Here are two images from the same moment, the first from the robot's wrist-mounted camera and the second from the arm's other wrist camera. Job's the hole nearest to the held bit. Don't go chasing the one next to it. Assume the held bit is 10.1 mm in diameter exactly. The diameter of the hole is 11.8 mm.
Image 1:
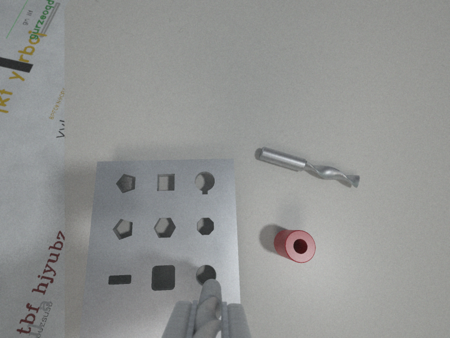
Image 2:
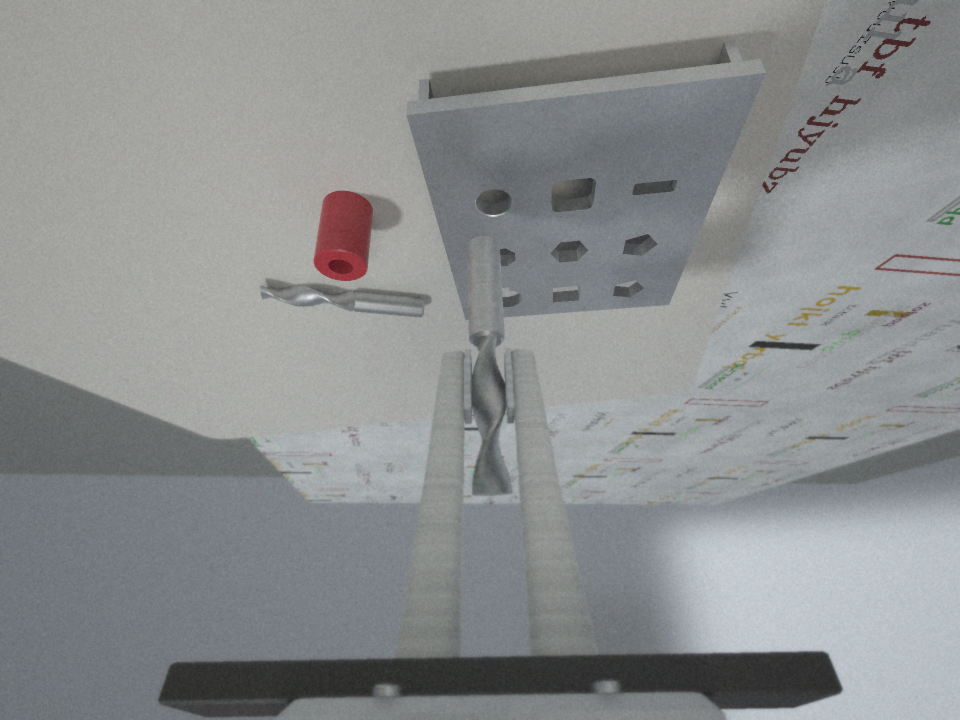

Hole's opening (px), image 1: [206, 275]
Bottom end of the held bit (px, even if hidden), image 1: [211, 288]
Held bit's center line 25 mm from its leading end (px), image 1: [210, 302]
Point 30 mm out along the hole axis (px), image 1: [203, 287]
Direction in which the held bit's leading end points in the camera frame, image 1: [-0.03, 0.26, 0.97]
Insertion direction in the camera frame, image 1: [-0.04, 0.25, 0.97]
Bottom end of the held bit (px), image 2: [483, 244]
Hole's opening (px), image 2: [493, 203]
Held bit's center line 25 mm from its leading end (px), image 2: [485, 314]
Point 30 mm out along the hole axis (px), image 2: [496, 279]
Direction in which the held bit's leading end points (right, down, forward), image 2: [-0.03, -0.91, 0.42]
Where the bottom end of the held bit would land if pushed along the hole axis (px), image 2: [482, 197]
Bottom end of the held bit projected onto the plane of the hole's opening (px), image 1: [212, 281]

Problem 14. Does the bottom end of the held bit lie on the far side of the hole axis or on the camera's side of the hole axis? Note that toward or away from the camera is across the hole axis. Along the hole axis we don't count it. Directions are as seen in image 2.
Camera's side

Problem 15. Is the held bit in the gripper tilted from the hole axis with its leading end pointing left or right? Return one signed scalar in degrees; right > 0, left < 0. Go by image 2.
0

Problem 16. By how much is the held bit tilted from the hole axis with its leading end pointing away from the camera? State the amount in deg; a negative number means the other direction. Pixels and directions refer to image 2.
-1

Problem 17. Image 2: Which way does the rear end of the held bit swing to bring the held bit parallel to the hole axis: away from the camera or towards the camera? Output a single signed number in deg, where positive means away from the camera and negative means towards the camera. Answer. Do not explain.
-1

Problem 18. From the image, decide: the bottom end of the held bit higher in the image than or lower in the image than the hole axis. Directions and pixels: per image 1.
Lower

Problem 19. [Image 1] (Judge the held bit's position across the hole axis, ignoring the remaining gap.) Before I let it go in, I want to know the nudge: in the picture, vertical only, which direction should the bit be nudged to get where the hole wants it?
Up
